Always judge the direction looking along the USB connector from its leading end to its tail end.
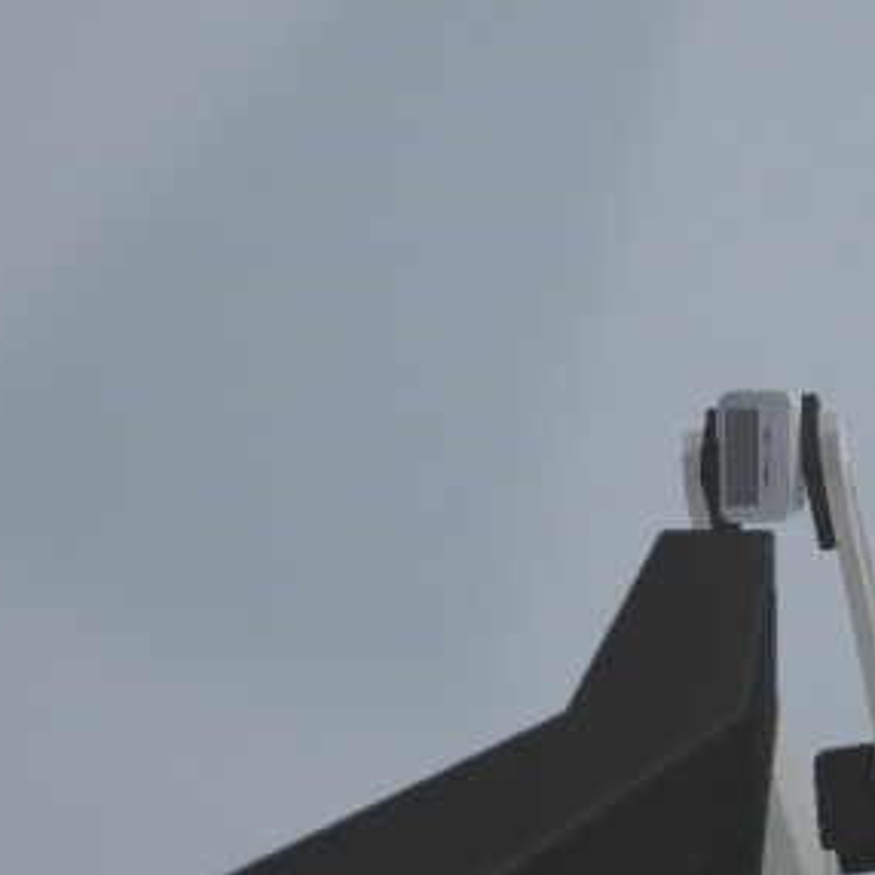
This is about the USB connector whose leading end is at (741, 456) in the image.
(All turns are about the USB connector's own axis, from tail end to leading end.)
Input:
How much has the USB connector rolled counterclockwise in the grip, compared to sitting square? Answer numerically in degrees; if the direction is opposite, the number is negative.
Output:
-7
